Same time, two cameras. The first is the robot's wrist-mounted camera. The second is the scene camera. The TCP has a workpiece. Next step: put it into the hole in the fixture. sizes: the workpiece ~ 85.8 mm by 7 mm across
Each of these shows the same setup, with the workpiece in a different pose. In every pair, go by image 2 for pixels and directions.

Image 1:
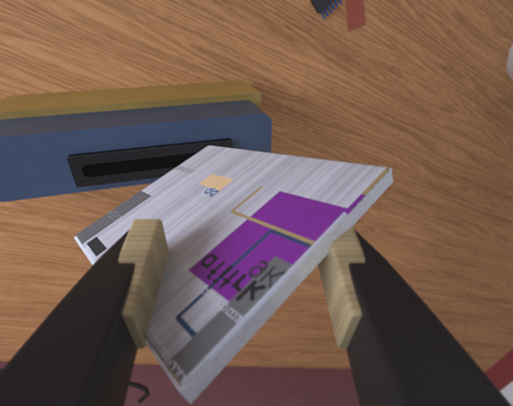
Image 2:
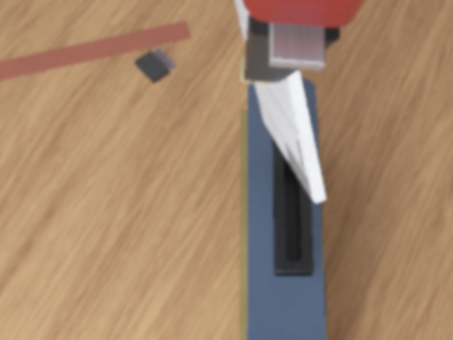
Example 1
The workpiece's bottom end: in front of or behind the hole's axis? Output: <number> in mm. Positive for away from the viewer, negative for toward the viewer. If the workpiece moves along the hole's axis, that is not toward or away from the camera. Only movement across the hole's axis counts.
-2.7
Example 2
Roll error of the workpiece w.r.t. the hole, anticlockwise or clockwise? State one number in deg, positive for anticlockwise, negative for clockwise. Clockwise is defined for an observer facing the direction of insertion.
19
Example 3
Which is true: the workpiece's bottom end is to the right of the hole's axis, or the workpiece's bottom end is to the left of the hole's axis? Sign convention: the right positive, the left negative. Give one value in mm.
-0.9
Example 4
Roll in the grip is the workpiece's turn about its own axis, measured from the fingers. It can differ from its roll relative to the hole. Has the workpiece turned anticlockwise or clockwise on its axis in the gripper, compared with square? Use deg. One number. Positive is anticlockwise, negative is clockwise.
27

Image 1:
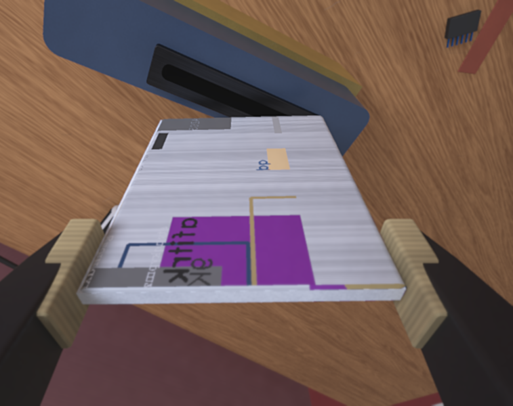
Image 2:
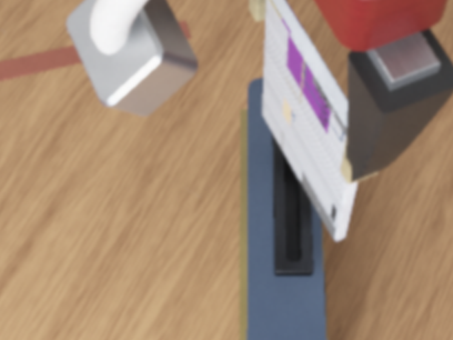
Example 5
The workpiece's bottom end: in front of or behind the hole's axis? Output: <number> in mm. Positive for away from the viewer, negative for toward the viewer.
3.1
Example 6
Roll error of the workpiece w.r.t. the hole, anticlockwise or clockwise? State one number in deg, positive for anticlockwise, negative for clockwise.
26
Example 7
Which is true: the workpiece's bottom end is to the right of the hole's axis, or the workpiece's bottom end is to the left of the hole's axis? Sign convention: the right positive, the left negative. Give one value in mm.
4.6
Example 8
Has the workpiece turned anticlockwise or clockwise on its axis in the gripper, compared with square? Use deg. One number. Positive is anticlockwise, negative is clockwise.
1

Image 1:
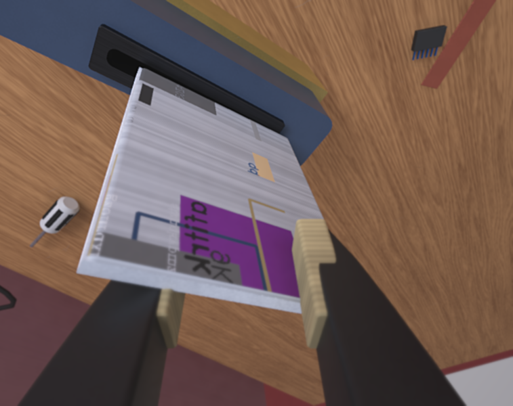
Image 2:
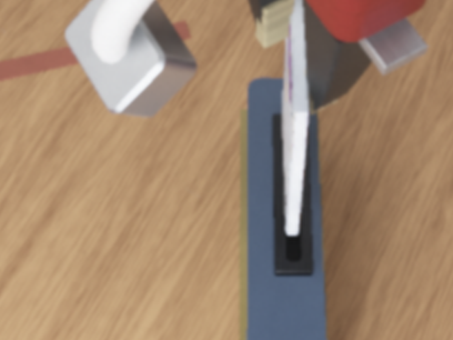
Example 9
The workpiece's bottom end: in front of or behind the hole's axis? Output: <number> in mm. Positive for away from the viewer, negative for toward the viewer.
13.3
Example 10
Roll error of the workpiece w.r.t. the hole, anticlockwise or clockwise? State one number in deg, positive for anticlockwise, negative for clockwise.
0
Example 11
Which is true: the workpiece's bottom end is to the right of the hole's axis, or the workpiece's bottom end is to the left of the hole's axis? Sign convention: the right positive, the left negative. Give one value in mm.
-2.0
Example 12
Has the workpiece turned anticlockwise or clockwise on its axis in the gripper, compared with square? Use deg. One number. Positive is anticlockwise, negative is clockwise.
-31

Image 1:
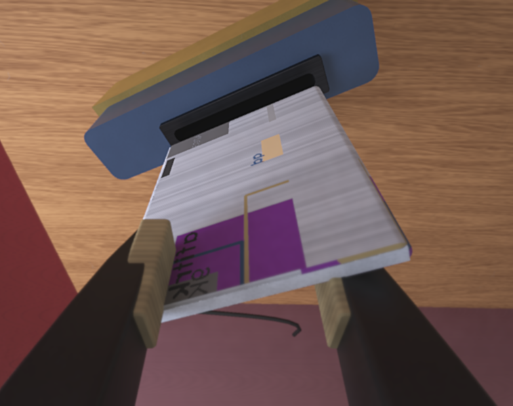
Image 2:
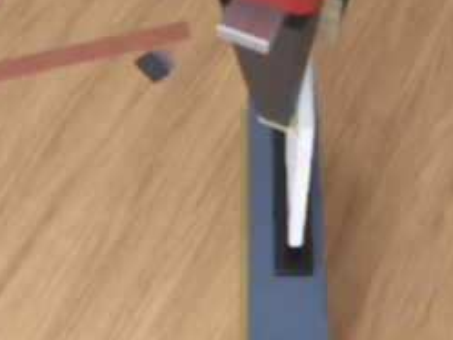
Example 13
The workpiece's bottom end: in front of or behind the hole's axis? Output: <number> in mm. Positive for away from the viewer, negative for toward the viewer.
0.2
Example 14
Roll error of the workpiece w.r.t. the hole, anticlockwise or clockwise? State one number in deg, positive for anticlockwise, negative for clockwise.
0
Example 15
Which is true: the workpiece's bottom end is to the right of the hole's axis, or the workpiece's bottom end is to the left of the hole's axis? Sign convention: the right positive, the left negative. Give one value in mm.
0.1
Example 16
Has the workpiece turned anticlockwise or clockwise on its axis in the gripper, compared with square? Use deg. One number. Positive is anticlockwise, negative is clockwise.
24

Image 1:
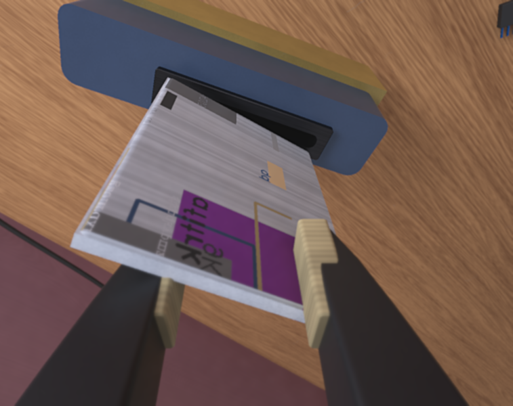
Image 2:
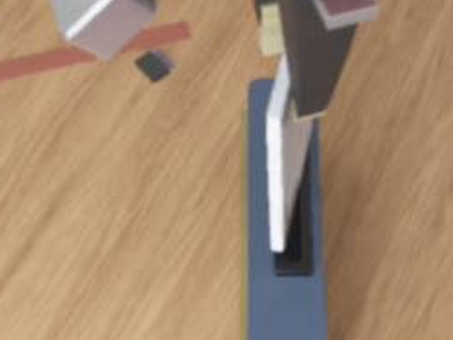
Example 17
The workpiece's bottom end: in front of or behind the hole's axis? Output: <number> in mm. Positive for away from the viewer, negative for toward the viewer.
0.6
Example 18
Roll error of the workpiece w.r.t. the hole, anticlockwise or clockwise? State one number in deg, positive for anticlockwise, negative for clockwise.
-12
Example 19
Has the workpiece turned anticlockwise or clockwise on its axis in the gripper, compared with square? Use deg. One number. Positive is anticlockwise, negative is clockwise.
-30
